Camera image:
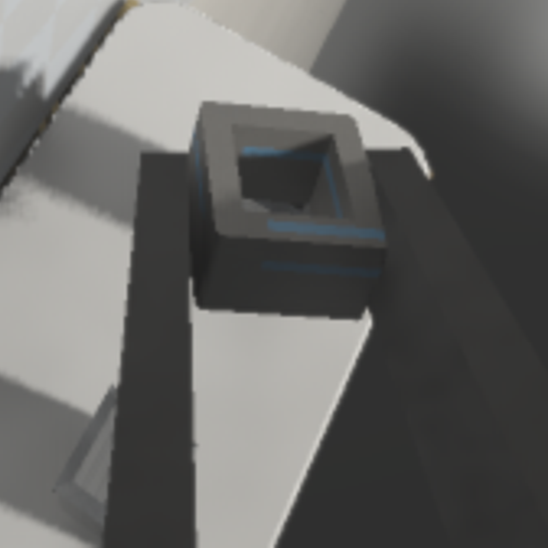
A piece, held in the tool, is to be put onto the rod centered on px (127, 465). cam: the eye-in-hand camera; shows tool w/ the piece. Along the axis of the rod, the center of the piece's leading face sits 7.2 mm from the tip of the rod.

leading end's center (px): (267, 243)
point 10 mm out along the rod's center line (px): (128, 455)
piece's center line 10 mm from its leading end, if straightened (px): (277, 220)
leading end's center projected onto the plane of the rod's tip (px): (261, 258)

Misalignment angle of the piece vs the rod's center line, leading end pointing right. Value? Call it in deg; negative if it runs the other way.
-8

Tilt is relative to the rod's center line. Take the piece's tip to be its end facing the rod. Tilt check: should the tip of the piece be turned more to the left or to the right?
right

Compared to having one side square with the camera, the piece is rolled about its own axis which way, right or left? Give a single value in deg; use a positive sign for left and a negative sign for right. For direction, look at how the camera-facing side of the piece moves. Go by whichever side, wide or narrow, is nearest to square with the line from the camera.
-23

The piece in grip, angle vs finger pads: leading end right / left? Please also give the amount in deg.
left, 12°

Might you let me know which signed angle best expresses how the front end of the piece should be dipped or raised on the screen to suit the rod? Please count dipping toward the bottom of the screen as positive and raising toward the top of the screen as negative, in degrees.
-26°

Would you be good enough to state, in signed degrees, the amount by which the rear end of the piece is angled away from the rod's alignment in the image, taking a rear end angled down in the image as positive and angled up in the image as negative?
-26°

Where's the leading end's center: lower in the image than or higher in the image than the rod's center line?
higher

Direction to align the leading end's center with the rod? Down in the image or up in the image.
down

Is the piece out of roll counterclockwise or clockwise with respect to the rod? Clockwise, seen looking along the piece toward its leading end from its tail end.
counterclockwise

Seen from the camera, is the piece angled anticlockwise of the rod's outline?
Yes
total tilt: 27°
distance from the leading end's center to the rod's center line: 28.3 mm
